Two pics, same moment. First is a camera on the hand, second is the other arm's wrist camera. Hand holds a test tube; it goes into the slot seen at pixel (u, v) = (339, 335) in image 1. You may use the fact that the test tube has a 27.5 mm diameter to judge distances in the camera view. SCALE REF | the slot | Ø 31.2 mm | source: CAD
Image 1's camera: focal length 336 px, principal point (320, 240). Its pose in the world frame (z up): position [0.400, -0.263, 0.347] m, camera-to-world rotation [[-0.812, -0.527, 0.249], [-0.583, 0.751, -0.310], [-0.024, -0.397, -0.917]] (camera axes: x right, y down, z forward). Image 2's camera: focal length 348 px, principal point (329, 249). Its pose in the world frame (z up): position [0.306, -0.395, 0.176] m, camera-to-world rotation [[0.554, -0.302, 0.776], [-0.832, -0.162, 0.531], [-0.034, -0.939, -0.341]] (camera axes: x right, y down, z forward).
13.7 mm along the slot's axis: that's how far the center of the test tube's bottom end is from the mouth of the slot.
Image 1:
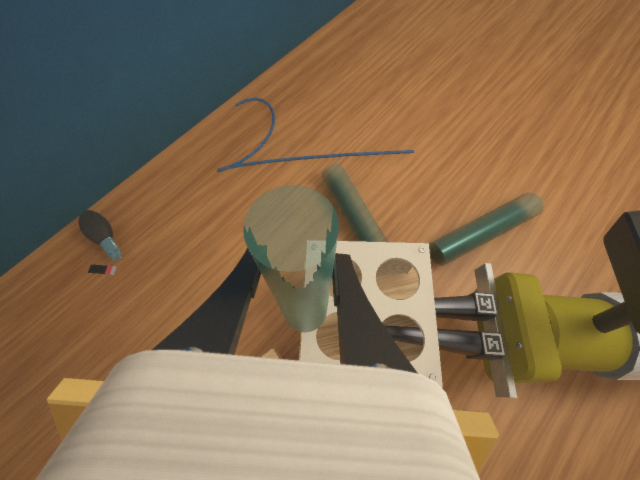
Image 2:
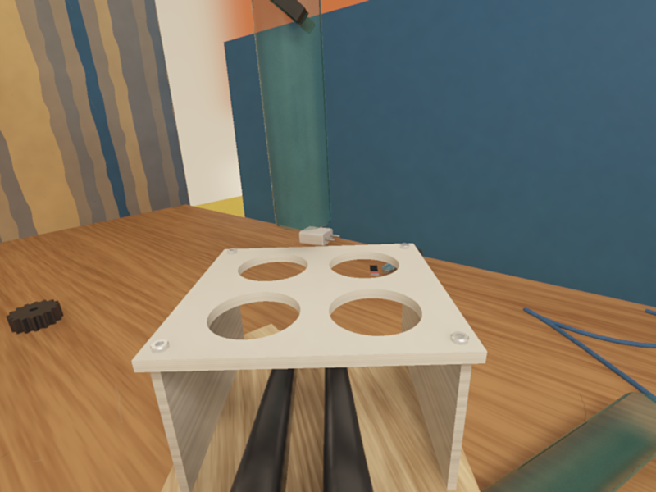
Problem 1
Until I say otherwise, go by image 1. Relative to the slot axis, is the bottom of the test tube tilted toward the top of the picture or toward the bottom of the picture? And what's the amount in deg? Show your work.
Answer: Bottom at (305, 310)
50 mm back along its center line: (302, 292)
If it were straight, that would be at (299, 290)
The difference has a component of 1.6 px toward the bottom of the picture
At about 1.93 px/mm, that's 1.6 / 1.93 = 0.8 mm
Its top leans asin(0.8 / 50) = 1° that way, so its bottom points toward the top of the picture
So: Up, 1°

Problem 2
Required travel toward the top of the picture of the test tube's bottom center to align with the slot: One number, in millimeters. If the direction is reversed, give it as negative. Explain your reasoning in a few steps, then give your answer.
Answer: Bottom at (305, 310), slot at (339, 335)
Gap along the axis ≈ 13.7 mm
Pushed straight in, it lands at (306, 314)
Its miss has a component of 20.8 px toward the top of the picture
Scale that way ≈ 1.51 px/mm
Offset = 20.8 / 1.51 = 13.8 mm
So: -13.8
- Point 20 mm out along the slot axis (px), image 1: (340, 330)
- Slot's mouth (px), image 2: (273, 266)
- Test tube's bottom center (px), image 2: (303, 222)
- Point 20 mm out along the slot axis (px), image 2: (269, 223)
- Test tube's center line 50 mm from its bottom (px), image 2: (295, 114)
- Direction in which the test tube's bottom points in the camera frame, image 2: [0.05, 0.93, 0.37]
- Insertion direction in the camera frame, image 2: [0.03, 0.94, 0.34]
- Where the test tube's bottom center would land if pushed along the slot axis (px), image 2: (305, 248)
